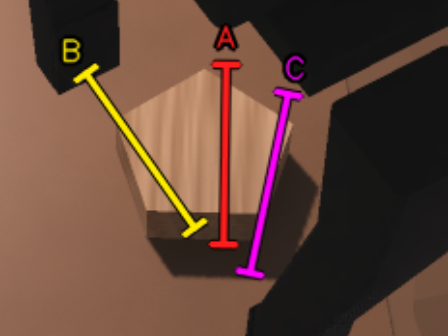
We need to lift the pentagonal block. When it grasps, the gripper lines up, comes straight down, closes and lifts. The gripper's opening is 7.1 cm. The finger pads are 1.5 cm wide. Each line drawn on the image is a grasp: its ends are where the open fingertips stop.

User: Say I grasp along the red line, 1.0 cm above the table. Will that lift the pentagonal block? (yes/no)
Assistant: yes
